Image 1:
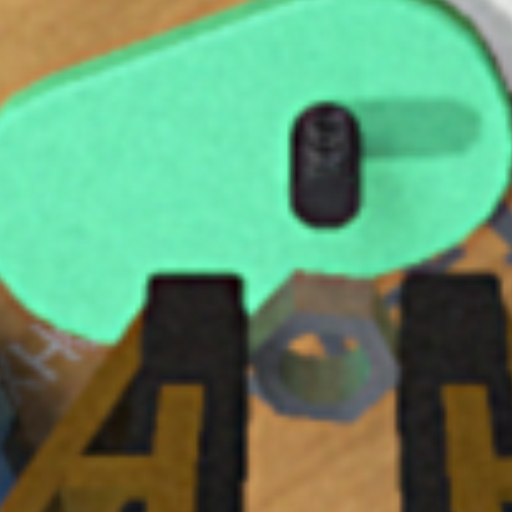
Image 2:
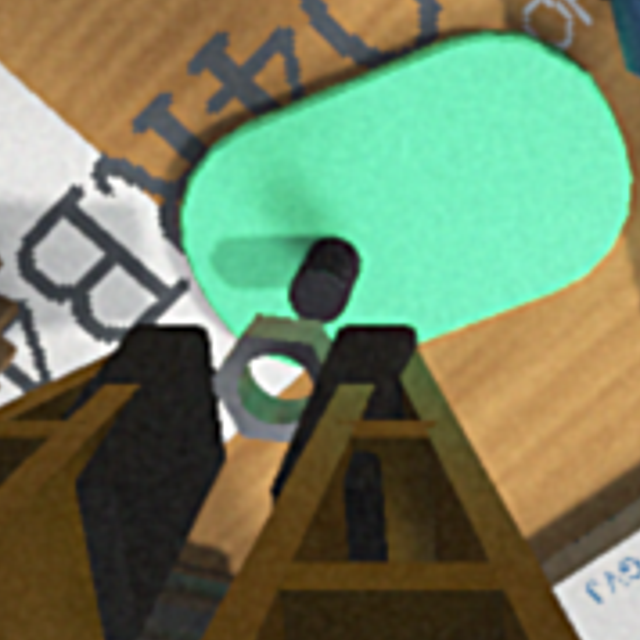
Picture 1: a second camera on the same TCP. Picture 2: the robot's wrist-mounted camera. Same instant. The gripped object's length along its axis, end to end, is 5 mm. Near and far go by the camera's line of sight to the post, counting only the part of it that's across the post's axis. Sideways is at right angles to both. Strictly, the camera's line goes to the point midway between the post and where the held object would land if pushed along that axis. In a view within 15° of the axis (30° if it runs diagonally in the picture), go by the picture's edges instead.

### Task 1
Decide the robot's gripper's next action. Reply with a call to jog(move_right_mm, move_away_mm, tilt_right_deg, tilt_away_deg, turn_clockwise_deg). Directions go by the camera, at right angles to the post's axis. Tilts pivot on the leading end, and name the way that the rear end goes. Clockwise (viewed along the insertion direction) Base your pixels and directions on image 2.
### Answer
jog(-0.2, -0.1, 0, 0, 0)
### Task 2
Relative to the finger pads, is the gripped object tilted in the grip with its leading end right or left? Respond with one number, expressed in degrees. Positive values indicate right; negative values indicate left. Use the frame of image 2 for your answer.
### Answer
0
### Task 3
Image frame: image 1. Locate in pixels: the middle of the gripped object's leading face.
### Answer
[323, 323]
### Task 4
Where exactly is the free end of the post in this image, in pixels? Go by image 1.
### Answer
[325, 202]
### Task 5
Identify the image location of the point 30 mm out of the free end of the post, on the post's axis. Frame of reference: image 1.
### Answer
[326, 461]
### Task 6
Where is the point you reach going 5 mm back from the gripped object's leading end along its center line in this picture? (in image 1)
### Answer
[323, 367]
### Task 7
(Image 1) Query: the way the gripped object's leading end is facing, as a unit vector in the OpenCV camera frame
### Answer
[0.05, -0.62, 0.78]
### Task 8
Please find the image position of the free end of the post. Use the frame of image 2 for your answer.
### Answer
[316, 298]
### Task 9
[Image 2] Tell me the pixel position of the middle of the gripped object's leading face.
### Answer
[287, 366]
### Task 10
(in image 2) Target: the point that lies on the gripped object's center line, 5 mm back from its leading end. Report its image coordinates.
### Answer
[276, 390]
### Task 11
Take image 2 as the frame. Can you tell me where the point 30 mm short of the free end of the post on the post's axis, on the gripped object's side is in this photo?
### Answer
[249, 441]
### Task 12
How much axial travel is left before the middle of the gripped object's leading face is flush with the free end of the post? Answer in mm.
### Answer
15 mm
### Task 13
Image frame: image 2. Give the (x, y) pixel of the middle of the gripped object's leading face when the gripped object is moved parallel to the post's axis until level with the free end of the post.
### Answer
[318, 300]
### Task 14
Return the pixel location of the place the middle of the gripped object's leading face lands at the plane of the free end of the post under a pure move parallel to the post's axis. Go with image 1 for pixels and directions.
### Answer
[323, 201]
